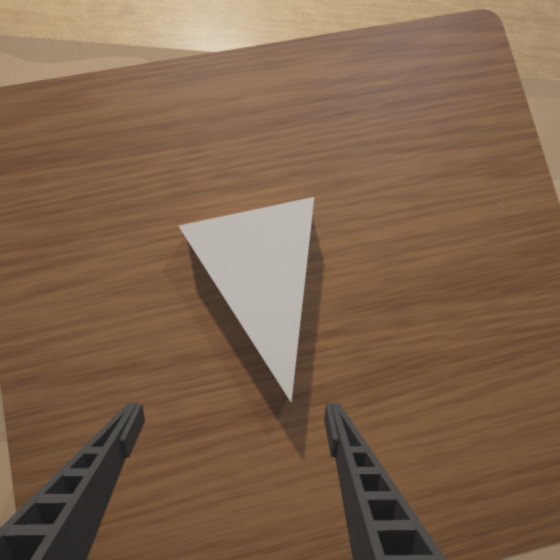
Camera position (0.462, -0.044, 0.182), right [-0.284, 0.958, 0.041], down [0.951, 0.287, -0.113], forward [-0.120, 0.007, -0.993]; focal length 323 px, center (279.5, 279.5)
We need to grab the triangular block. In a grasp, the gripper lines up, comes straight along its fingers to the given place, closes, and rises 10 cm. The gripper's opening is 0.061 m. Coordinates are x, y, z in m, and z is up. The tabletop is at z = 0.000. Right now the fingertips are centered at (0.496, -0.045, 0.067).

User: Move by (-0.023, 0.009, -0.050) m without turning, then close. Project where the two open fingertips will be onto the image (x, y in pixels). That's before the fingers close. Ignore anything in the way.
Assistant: (214, 342) and (335, 343)

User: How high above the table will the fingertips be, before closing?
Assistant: 0.018 m

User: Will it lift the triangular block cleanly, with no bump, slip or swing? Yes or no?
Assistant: No

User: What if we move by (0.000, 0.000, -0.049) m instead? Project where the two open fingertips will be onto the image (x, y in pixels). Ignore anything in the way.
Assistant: (182, 382) and (306, 382)

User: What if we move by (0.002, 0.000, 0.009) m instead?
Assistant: (130, 427) and (326, 426)

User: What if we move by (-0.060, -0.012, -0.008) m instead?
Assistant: (175, 239) and (333, 243)

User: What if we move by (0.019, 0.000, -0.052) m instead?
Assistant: (171, 418) and (295, 418)

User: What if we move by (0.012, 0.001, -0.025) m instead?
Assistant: (160, 423) and (308, 423)

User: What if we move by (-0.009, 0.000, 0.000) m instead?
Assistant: (152, 383) and (331, 384)

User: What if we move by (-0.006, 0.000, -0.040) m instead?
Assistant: (181, 372) and (313, 373)
